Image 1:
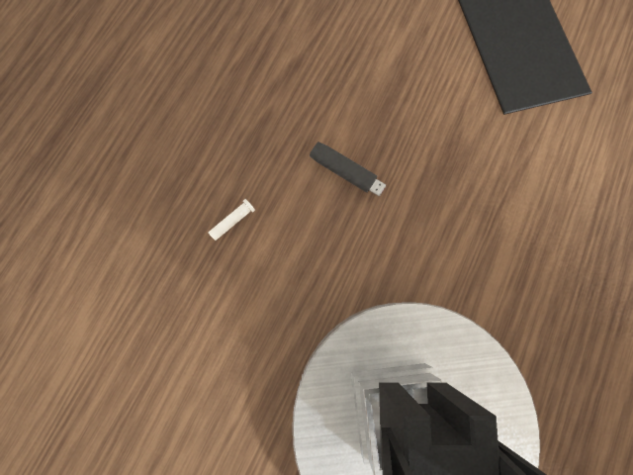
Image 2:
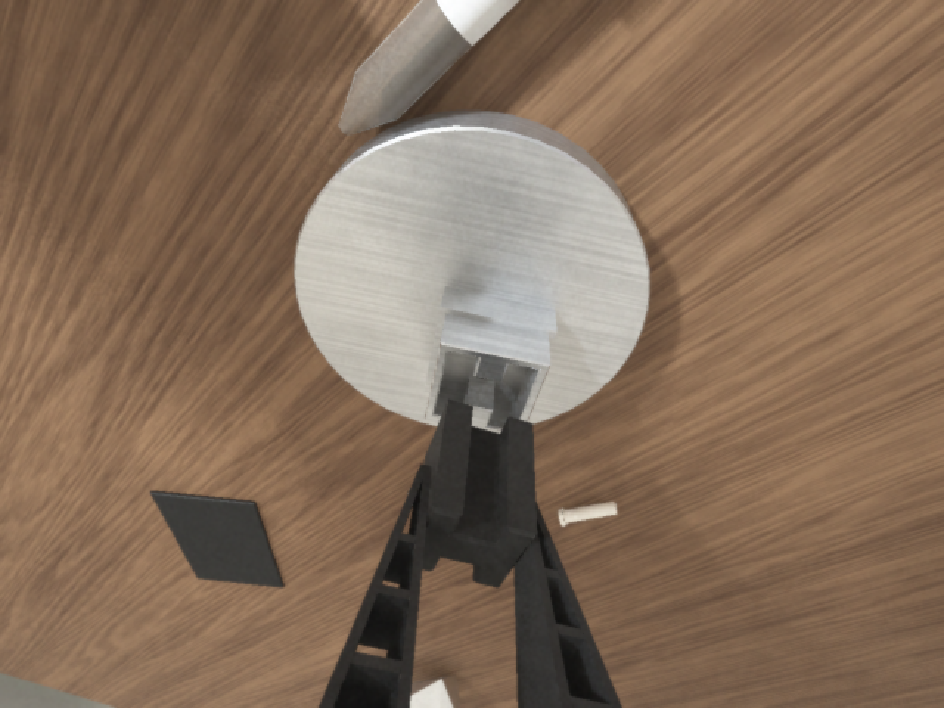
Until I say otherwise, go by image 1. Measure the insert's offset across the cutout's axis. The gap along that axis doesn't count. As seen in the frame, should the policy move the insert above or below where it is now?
Below
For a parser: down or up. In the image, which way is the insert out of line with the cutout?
up
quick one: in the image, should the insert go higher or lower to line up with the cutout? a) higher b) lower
b
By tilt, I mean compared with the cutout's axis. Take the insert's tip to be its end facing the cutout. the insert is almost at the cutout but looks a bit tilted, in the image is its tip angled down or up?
its tip is angled up.
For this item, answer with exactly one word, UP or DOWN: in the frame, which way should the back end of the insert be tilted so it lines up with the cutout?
UP
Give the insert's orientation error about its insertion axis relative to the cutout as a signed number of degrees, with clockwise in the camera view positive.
6°
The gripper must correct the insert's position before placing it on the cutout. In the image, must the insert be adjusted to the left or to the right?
To the right
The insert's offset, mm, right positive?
-1.0 mm
